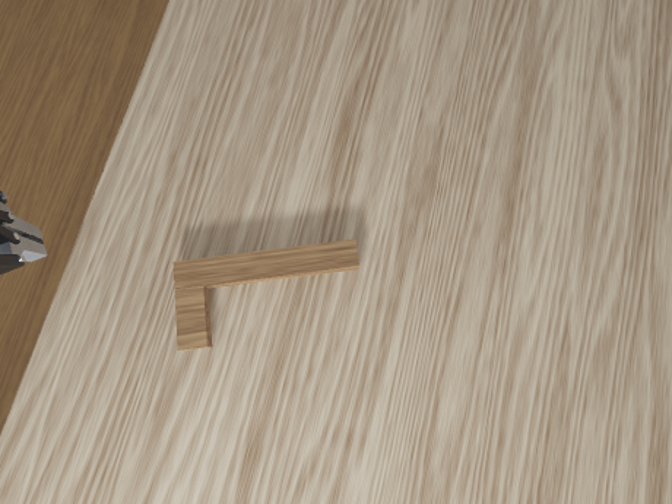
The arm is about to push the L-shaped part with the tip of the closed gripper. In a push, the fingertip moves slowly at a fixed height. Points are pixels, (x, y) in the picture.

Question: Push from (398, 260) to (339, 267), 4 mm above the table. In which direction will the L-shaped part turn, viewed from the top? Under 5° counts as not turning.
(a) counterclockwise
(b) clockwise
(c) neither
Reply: c

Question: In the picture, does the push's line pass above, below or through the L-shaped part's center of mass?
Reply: Through it

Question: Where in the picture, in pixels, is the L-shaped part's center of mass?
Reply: (250, 278)

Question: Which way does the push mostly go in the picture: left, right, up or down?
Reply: left
